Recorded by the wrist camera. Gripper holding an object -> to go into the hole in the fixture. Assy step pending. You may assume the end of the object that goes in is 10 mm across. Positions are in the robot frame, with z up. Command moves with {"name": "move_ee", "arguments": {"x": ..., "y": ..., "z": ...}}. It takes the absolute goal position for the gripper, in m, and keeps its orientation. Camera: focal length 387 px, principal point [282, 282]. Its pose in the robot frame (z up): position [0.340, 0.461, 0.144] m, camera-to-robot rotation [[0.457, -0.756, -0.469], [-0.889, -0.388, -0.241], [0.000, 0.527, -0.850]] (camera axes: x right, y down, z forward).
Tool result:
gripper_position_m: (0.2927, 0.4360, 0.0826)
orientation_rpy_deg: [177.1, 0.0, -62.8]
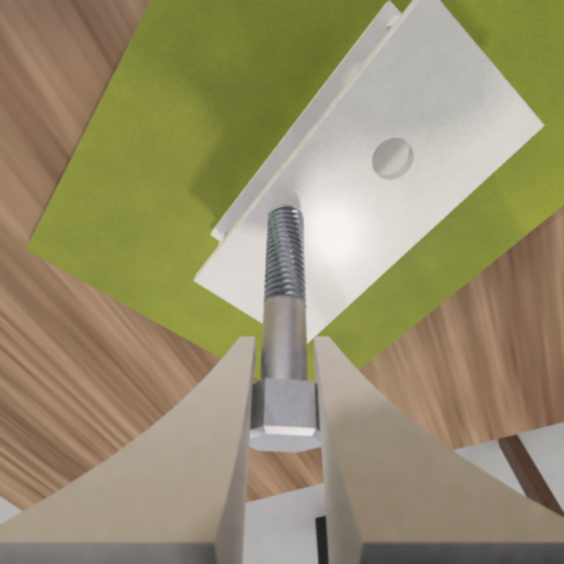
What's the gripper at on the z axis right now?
0.0826

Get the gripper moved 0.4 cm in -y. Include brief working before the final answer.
Now at (0.2927, 0.4360, 0.0826)
Move by (0.0000, -0.0040, 0.0000)
x: 0.2927 + 0.0000 = 0.2927
y: 0.4360 - 0.0040 = 0.4320
z: 0.0826 + 0.0000 = 0.0826
=> {"name": "move_ee", "arguments": {"x": 0.2927, "y": 0.4320, "z": 0.0826}}
